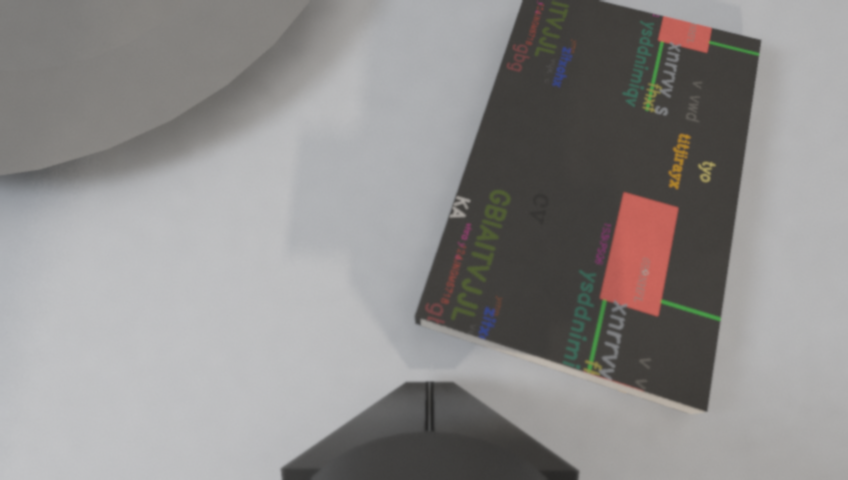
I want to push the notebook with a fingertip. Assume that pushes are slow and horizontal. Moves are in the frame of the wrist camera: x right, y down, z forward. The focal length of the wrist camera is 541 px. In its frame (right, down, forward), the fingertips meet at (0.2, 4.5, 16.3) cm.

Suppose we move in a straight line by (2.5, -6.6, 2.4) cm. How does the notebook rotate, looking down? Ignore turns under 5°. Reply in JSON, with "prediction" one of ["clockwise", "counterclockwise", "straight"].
{"prediction": "clockwise"}
